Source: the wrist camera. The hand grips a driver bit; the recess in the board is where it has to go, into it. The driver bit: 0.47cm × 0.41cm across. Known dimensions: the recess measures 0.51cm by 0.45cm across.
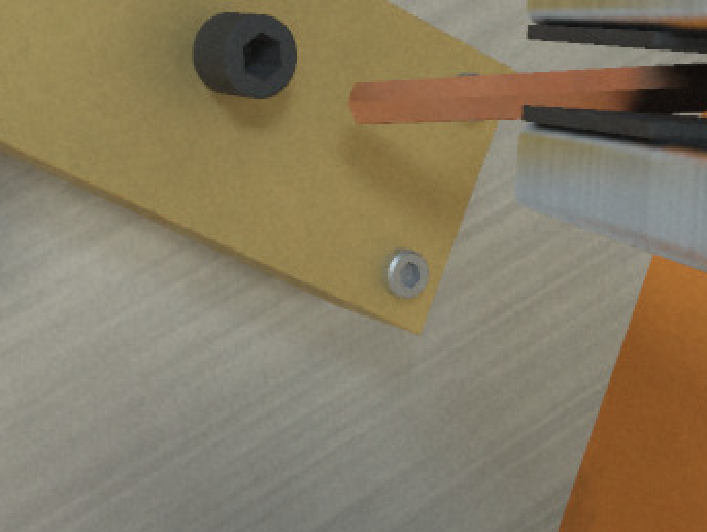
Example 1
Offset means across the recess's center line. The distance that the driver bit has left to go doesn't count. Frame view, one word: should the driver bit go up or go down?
up
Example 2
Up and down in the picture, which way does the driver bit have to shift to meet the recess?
Up
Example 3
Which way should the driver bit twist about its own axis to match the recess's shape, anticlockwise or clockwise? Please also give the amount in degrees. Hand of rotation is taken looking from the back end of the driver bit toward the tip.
clockwise, 20°
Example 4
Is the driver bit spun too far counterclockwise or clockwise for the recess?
Counterclockwise
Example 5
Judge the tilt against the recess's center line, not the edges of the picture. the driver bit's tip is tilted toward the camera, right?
yes
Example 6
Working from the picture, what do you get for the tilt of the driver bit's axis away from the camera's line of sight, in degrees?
54°
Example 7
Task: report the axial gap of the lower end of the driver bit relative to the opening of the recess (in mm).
2 mm
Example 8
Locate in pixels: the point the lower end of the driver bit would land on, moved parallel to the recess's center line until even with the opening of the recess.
(349, 102)
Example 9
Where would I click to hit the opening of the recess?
(262, 56)
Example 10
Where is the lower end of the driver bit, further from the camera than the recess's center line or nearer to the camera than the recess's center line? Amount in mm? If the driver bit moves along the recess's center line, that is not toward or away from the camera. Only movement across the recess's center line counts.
further, 11 mm
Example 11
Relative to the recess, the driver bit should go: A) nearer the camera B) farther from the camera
A
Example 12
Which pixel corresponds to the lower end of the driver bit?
(360, 103)
